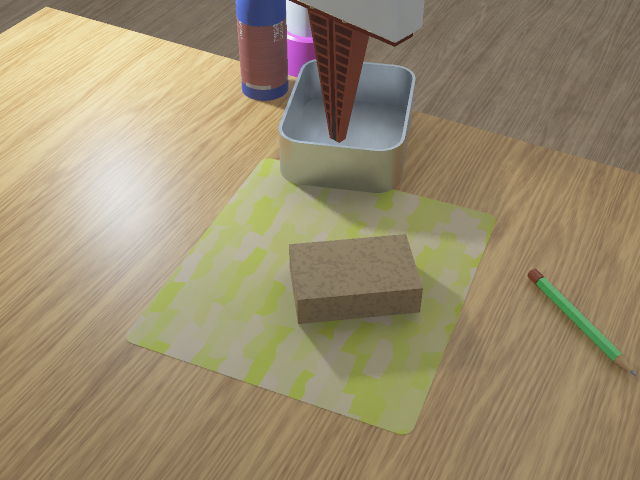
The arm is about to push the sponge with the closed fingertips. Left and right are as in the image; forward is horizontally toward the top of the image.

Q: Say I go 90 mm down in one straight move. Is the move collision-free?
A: Yes.
